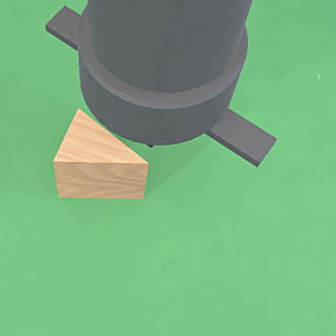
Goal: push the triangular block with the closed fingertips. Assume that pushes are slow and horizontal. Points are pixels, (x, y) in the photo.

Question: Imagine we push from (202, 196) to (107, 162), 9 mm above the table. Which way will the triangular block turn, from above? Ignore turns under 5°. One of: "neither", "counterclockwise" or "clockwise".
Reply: neither
